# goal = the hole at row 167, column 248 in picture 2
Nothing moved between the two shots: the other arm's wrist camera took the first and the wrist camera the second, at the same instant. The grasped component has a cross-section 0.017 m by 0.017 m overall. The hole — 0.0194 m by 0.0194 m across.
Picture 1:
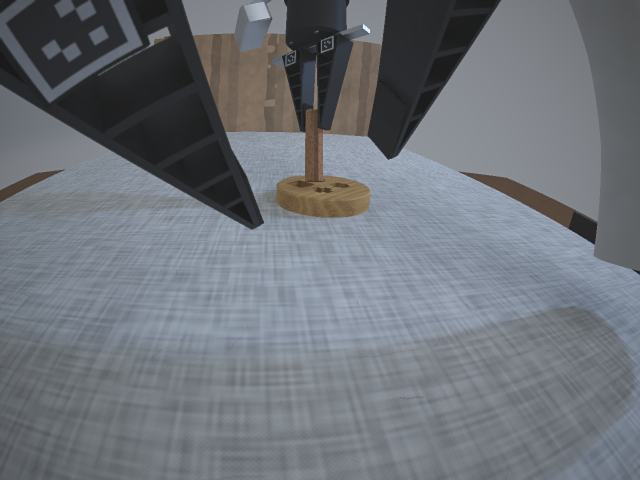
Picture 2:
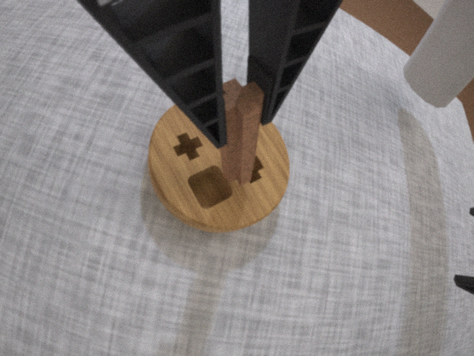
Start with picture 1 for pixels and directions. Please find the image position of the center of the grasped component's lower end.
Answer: [313, 181]

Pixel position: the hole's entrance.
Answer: [322, 189]

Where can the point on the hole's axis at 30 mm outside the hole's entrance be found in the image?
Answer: [324, 158]

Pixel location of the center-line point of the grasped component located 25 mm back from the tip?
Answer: [313, 155]

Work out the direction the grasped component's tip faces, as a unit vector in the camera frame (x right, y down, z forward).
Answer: [-0.01, 0.99, 0.11]

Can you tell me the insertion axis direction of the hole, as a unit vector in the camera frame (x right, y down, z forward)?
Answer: [-0.07, 0.91, 0.42]

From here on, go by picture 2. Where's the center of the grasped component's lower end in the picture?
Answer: [238, 171]

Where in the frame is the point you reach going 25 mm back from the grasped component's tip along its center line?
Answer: [238, 152]

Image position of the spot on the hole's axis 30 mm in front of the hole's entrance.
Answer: [268, 148]

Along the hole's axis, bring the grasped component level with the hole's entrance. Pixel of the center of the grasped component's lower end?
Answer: [235, 175]

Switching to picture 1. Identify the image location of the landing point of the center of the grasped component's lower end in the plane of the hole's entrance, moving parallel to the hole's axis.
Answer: [313, 187]

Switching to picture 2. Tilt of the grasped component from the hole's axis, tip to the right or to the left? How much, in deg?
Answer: 18° right

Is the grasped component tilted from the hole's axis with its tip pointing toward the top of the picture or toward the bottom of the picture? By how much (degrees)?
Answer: 3° down

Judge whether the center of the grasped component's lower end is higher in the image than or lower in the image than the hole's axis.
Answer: lower

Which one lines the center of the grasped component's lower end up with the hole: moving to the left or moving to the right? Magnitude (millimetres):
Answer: 9 mm right

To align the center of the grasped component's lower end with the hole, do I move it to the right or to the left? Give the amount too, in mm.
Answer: 9 mm right
